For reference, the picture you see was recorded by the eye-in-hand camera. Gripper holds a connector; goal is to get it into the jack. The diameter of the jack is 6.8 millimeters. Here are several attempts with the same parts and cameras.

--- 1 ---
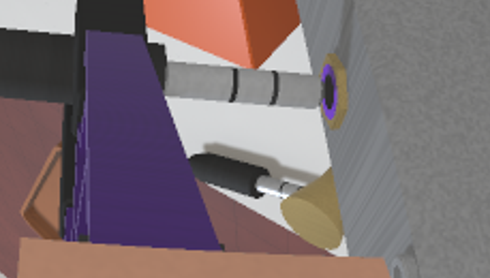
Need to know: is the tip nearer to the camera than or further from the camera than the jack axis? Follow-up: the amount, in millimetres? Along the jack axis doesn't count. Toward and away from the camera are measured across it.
1.5 mm nearer
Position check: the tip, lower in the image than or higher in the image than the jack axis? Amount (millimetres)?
0.1 mm lower
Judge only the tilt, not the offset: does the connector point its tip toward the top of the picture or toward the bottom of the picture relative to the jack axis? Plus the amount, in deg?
7° down

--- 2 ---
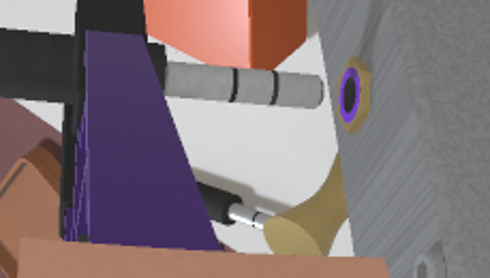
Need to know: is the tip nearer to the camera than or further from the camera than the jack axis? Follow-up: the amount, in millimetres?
1.3 mm further
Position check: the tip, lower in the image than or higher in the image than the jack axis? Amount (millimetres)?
0.1 mm higher
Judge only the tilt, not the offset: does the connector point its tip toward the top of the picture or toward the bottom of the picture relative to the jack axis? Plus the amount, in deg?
1° down

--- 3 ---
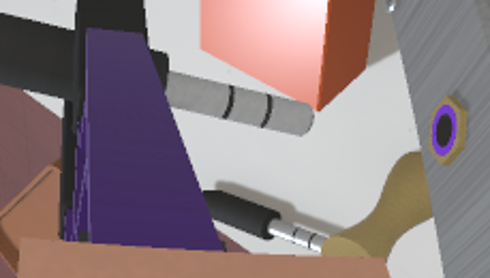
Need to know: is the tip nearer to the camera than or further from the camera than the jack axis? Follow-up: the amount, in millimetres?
1.1 mm nearer
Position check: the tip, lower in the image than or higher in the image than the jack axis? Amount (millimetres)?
0.9 mm lower
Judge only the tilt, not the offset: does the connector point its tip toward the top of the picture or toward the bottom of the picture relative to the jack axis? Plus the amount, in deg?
6° down

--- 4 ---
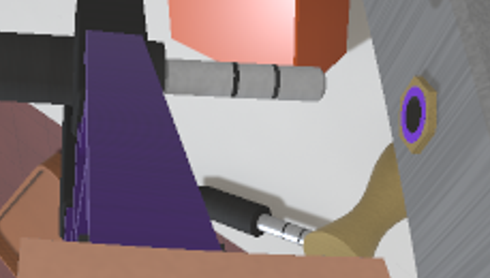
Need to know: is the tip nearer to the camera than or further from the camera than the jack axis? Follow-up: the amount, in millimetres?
5.5 mm further
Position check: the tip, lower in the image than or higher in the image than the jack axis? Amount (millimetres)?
4.2 mm higher
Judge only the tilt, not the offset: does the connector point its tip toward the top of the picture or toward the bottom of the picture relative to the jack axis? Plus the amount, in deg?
2° up

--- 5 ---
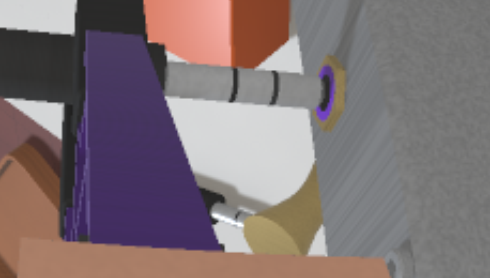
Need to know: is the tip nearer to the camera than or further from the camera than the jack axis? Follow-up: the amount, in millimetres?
0.0 mm
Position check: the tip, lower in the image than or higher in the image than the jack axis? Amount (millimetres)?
0.0 mm
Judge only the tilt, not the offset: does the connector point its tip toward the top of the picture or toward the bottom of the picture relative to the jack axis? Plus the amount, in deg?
0°

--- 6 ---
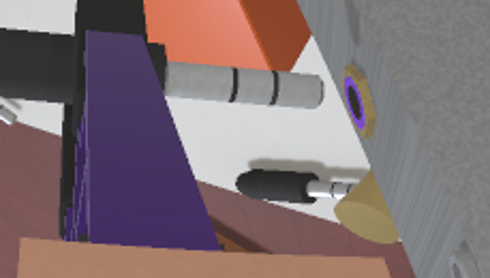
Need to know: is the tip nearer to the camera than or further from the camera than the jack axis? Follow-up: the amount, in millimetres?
2.4 mm nearer
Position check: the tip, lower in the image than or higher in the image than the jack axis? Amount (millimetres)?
3.6 mm higher
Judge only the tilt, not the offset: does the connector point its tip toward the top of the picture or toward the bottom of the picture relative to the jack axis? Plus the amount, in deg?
19° down

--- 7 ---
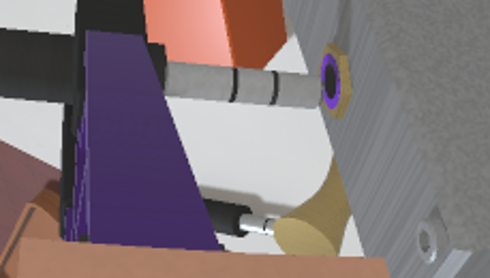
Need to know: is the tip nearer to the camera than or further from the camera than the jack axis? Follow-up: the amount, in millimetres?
0.5 mm nearer
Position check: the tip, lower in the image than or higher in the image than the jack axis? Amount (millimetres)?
1.9 mm lower
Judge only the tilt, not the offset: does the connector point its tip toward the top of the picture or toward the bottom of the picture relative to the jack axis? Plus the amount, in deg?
9° down
